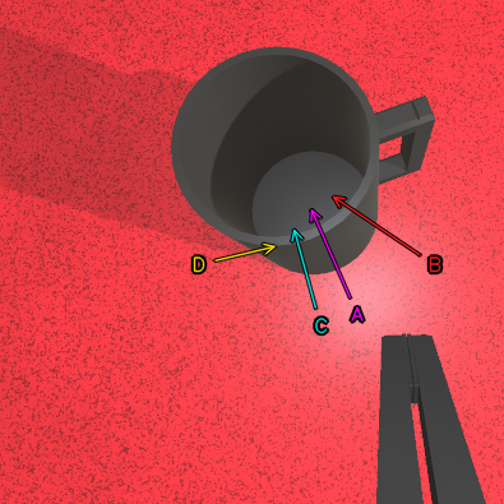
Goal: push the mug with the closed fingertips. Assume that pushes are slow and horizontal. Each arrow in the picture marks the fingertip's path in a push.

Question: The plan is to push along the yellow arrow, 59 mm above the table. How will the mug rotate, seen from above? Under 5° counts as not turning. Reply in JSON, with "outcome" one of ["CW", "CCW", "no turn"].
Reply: {"outcome": "CCW"}
